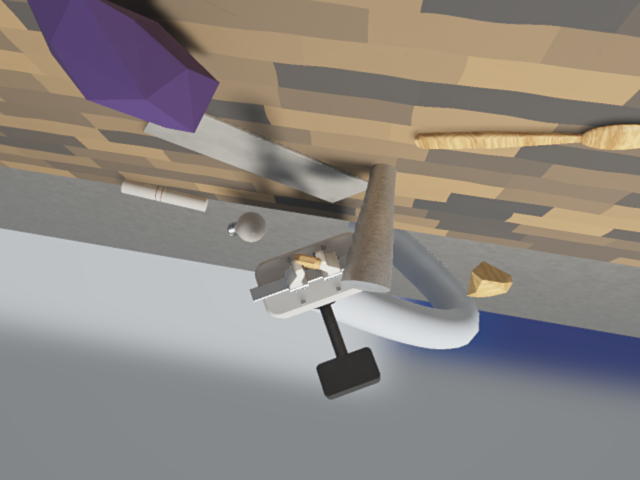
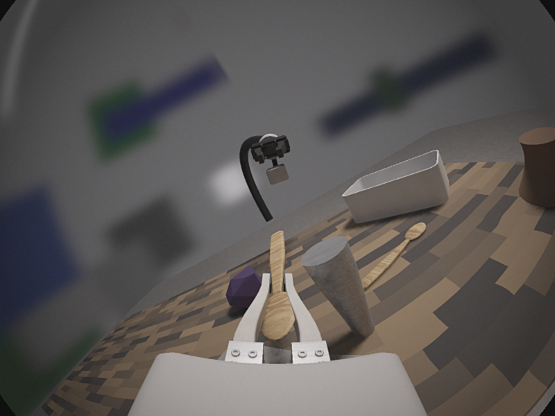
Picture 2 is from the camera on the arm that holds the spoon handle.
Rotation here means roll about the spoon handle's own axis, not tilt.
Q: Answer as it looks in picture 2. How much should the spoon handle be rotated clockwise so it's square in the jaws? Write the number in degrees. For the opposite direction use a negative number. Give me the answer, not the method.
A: 31.8

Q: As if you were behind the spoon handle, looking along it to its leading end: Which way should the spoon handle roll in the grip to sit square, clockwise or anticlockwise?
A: clockwise
